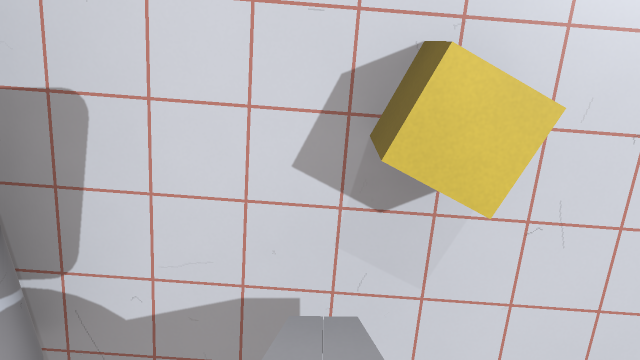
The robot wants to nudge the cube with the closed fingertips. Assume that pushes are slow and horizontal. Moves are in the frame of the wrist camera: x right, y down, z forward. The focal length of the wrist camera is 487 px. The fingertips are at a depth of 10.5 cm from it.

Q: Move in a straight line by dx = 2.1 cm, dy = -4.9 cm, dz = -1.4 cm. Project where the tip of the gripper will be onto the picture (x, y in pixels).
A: (438, 107)

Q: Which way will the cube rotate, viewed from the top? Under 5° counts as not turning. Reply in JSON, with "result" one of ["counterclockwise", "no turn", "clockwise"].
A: {"result": "clockwise"}
